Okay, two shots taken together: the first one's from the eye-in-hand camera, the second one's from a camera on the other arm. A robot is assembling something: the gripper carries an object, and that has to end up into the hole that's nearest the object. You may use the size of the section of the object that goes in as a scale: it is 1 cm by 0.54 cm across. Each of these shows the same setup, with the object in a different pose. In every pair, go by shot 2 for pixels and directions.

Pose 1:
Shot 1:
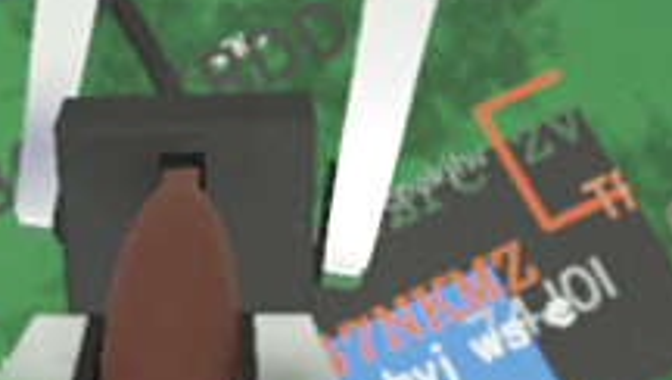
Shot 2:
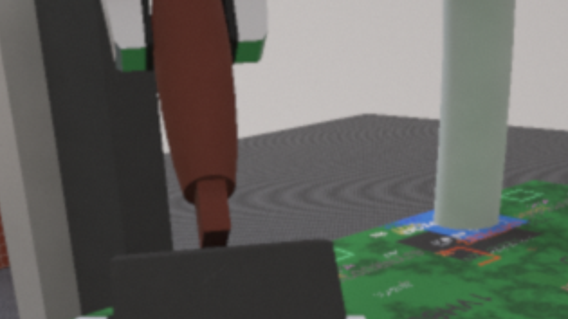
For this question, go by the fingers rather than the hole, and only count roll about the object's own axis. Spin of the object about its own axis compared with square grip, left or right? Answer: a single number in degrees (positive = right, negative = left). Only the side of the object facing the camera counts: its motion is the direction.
0
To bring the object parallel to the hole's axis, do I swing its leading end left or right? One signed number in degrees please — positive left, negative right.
0
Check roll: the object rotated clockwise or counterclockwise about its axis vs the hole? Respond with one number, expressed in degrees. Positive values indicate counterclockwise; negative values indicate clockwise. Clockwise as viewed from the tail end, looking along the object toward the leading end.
0
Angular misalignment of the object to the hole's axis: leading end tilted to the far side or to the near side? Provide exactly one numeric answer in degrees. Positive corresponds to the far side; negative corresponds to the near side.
0
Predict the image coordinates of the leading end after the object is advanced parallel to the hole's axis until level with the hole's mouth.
(218,263)
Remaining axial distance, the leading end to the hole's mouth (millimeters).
4.8 mm

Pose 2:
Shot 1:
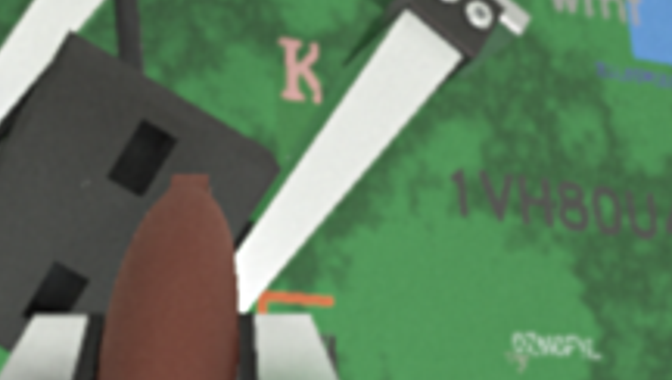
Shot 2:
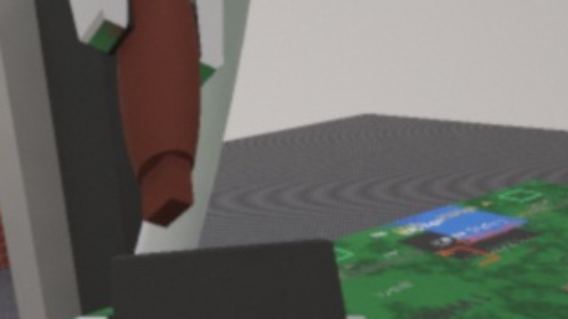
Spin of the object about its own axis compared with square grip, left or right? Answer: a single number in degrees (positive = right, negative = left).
0
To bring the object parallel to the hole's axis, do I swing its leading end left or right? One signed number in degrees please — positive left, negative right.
-1
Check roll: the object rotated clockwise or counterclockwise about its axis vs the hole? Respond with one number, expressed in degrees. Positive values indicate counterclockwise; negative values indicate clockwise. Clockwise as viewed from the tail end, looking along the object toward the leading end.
+34
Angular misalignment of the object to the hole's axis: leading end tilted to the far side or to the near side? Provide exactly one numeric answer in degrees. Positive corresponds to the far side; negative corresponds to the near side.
-10
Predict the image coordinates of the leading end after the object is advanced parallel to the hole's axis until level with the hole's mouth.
(174,267)
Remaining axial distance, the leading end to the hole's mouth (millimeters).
11.3 mm

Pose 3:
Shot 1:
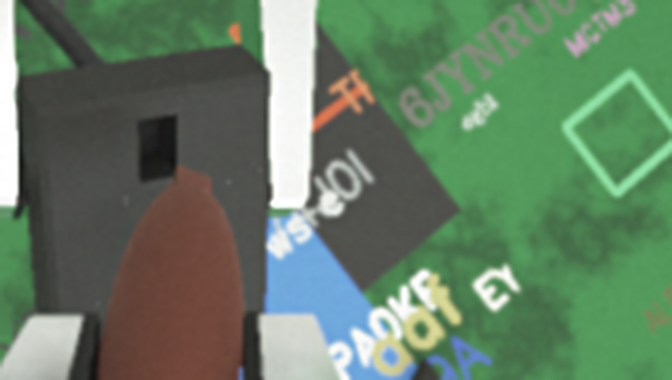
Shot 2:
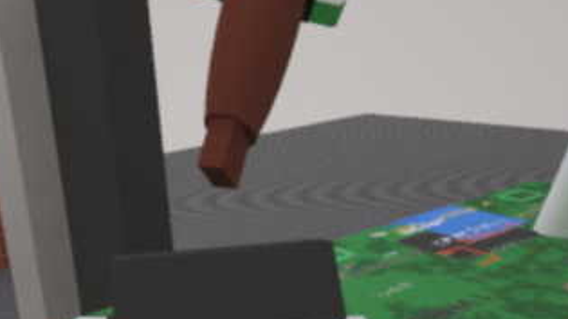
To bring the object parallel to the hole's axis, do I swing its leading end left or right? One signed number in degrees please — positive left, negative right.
-21
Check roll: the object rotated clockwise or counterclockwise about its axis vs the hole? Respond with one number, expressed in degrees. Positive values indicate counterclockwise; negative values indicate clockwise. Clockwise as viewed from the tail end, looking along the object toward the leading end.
-24
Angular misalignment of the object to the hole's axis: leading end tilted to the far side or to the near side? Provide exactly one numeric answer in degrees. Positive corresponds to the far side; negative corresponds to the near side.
+2
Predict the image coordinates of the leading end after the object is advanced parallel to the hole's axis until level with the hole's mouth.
(228,262)
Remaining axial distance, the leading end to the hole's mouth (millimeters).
18.3 mm

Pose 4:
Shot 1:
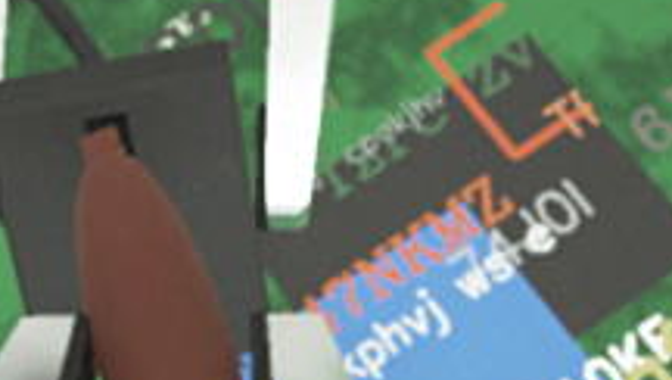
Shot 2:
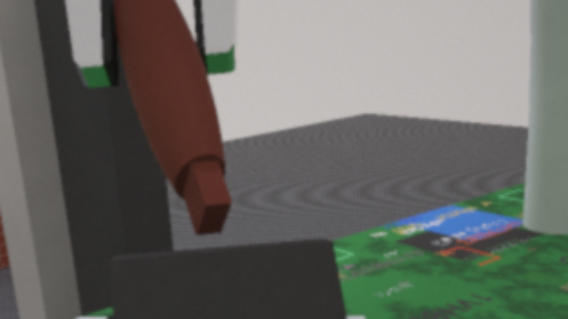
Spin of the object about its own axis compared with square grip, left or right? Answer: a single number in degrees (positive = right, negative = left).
+16
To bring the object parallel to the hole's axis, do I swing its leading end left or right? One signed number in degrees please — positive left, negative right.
+9
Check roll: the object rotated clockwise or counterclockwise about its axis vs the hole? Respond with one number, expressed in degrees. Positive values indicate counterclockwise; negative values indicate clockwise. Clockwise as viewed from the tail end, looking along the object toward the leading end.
+10
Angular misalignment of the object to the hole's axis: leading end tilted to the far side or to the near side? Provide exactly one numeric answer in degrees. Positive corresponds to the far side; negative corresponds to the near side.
-11
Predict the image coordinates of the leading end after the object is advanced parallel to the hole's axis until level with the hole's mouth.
(219,259)
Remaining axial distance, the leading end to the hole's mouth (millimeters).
8.3 mm

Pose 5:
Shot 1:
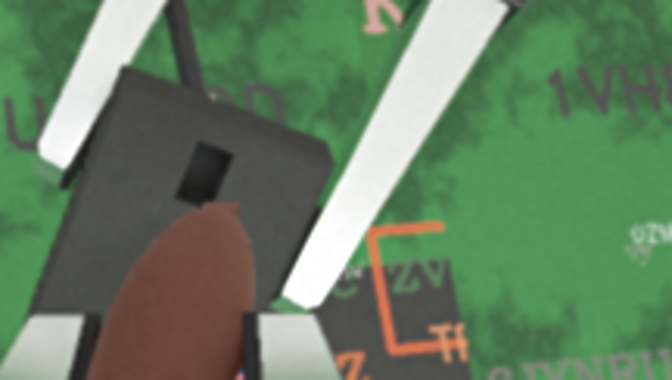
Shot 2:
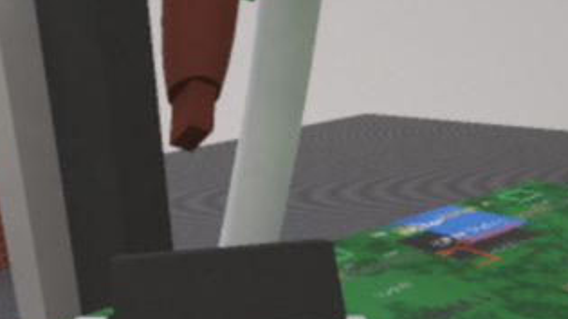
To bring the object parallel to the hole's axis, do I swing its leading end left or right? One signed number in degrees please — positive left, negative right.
-9
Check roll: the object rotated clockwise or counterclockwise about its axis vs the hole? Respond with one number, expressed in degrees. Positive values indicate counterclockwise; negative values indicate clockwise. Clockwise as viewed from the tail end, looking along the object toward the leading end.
+23
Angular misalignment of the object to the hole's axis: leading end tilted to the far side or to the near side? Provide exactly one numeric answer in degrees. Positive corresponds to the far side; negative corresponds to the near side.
-1
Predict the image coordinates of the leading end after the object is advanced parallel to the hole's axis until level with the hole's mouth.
(205,263)
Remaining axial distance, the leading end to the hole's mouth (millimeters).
27.2 mm
